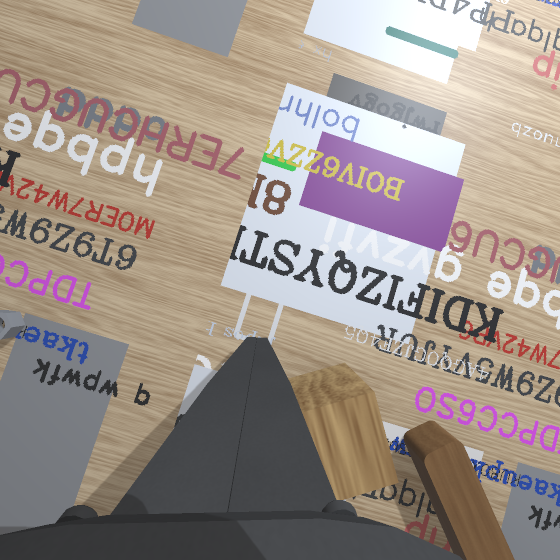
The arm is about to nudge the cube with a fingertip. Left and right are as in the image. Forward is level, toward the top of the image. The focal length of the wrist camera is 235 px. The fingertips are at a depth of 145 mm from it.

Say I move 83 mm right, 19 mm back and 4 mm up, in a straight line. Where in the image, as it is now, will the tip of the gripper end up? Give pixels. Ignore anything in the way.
(392, 378)

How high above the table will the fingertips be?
16 mm

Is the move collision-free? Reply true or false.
false

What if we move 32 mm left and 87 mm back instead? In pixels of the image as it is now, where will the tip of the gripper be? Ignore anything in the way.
(202, 494)

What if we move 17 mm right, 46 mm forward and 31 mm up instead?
(289, 269)

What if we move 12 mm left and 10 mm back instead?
(237, 364)
